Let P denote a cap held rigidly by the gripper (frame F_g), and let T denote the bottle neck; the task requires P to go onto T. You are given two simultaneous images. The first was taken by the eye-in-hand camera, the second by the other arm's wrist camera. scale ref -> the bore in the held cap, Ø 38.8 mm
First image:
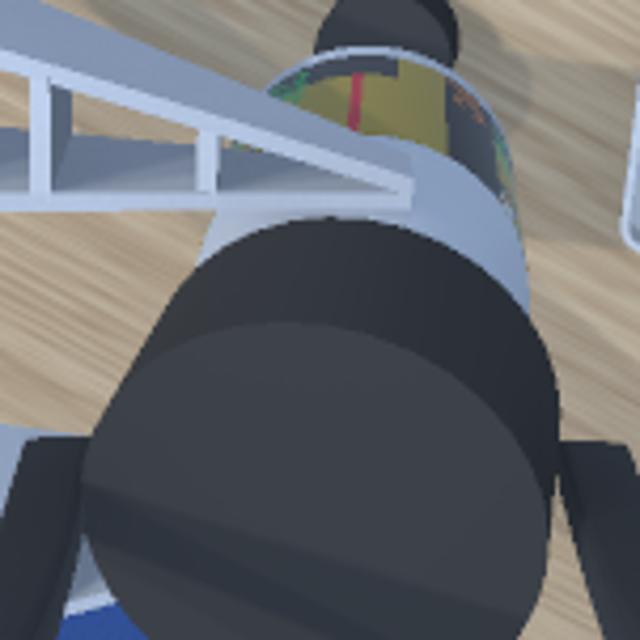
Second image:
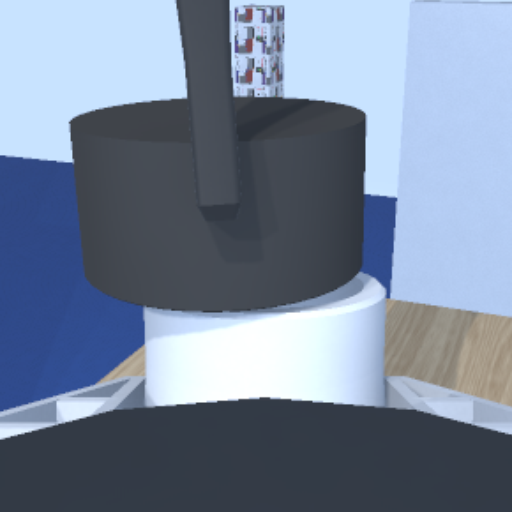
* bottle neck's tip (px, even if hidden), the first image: [351, 442]

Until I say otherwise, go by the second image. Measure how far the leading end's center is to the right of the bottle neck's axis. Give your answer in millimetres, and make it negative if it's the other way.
-6

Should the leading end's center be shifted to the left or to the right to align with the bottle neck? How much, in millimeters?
right, 6 mm
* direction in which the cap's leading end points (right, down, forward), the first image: [0.17, -0.47, 0.87]
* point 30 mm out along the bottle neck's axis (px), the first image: [337, 625]
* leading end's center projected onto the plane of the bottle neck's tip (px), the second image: [224, 283]
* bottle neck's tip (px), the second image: [264, 283]
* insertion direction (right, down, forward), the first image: [0.05, -0.50, 0.87]
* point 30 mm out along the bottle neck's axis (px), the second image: [264, 86]

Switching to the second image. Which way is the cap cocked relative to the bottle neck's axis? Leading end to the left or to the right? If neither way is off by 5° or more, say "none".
none

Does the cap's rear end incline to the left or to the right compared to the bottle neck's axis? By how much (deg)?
left, 1°

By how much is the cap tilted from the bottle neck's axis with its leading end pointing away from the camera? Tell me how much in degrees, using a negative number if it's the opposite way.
7

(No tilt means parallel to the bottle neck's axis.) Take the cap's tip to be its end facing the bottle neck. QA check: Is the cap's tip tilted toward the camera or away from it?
The tip is tilted 7° away from the camera.
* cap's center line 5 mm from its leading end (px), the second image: [223, 230]
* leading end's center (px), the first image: [349, 410]
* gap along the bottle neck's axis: 4 mm
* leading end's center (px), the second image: [224, 261]
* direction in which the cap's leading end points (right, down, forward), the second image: [0.02, 0.94, 0.34]
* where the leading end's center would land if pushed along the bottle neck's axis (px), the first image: [351, 391]
